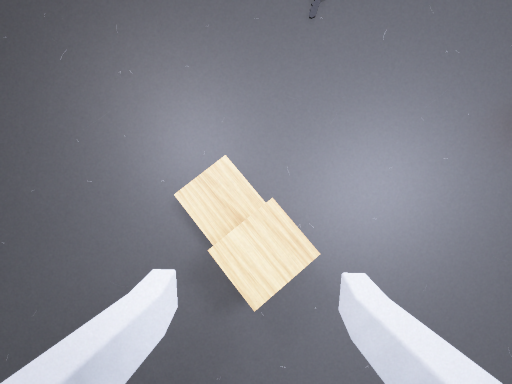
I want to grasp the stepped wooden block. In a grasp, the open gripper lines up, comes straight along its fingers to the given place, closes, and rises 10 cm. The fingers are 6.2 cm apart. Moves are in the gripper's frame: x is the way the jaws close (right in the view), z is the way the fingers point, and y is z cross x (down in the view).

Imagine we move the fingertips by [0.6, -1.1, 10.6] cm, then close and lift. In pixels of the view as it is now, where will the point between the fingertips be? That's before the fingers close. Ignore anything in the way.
[268, 196]

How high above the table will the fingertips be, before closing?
5.1 cm

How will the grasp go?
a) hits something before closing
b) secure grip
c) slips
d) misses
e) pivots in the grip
c

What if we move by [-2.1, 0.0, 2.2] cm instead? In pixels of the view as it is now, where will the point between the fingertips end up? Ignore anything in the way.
[212, 262]
